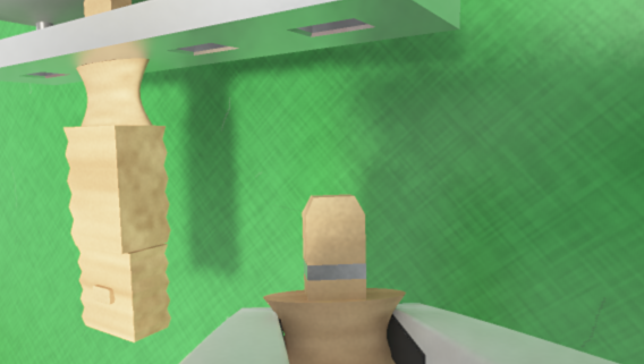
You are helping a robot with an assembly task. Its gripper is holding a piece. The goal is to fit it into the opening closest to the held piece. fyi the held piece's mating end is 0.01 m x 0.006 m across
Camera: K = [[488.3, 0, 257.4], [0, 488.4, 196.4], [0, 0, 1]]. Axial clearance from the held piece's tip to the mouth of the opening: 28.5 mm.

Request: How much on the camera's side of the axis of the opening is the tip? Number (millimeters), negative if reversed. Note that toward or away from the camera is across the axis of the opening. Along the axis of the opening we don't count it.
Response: +1
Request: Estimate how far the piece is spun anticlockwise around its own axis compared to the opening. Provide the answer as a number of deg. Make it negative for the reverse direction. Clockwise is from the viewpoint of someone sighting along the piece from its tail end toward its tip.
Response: -37
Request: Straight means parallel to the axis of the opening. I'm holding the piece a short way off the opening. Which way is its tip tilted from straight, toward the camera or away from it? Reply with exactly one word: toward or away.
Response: away
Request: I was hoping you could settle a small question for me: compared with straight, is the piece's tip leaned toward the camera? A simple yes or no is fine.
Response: No
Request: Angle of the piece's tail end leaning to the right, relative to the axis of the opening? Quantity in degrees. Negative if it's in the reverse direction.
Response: +1
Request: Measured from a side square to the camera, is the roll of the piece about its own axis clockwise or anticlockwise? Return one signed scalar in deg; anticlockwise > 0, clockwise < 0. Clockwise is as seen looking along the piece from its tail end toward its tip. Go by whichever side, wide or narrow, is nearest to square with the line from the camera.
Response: -9
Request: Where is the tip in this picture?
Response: (332, 196)
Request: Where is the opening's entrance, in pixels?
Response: (330, 28)
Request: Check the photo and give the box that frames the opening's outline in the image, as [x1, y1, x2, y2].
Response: [290, 19, 371, 36]
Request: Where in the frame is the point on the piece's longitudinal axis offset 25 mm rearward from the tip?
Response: (335, 335)
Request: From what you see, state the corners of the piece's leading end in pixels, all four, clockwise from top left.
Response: (310, 195), (349, 194), (354, 196), (313, 197)
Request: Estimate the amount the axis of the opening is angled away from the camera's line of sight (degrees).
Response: 78°
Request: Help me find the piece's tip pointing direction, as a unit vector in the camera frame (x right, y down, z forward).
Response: [-0.03, -1.00, -0.09]
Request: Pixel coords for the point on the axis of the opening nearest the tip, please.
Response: (331, 195)
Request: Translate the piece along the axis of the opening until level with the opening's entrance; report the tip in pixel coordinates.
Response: (331, 26)
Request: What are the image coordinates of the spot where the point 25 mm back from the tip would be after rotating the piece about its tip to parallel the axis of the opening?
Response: (332, 333)
